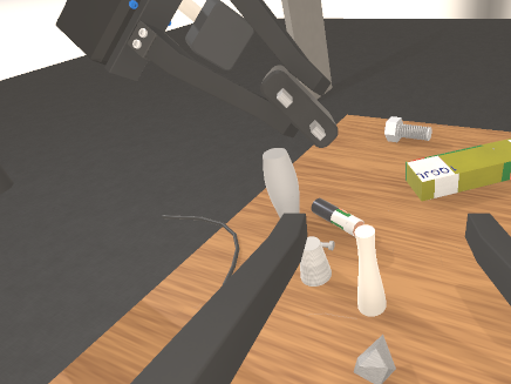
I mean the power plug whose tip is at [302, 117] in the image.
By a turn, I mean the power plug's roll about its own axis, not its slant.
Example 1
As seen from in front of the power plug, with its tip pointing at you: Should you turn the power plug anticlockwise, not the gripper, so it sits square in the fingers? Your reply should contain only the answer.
yes
